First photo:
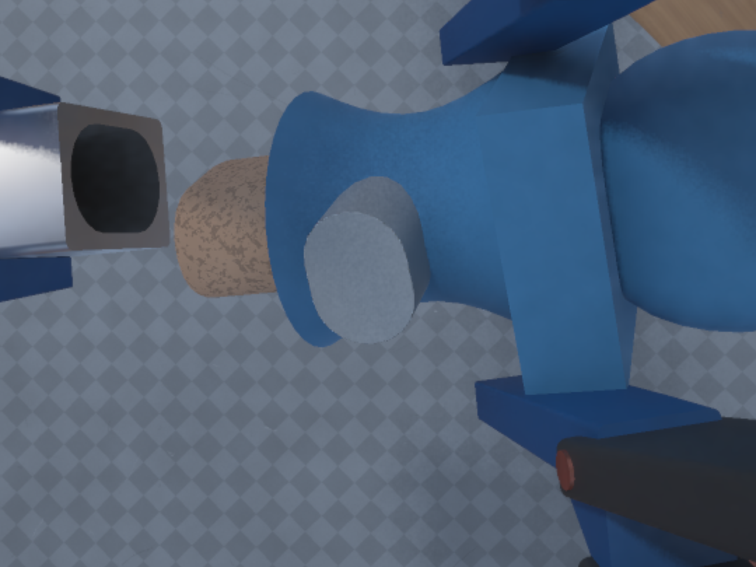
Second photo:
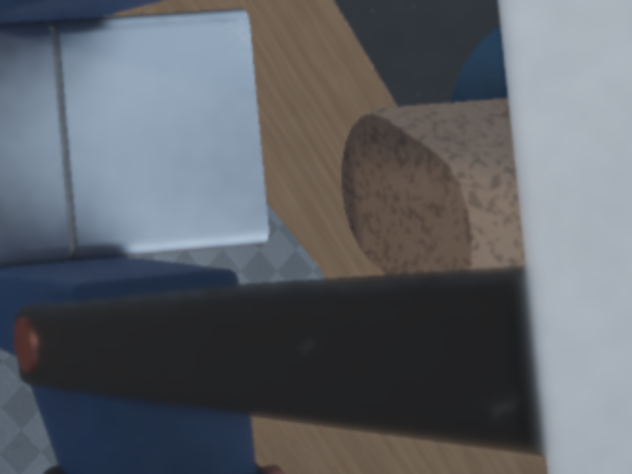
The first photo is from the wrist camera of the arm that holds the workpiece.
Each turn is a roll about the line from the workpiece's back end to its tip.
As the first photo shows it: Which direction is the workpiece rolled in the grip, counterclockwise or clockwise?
Counterclockwise

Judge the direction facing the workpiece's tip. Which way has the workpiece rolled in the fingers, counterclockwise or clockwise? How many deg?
Clockwise, 20°

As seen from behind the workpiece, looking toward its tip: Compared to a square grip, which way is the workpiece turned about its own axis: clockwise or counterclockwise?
Counterclockwise
